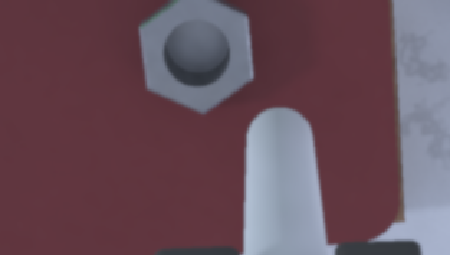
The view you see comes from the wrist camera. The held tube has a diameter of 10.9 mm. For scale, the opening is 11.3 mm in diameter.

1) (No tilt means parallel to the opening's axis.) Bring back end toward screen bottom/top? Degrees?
Toward screen top, 3°
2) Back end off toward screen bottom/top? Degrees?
Toward screen bottom, 3°
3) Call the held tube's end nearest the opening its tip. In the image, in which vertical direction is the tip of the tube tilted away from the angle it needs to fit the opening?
Up
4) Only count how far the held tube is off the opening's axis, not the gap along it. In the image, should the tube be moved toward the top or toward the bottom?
Top
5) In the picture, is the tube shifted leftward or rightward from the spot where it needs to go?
It's shifted rightward.
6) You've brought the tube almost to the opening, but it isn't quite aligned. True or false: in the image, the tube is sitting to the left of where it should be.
False
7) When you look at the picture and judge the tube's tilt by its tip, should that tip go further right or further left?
The tip should go further left.
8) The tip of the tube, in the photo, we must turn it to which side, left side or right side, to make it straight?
left
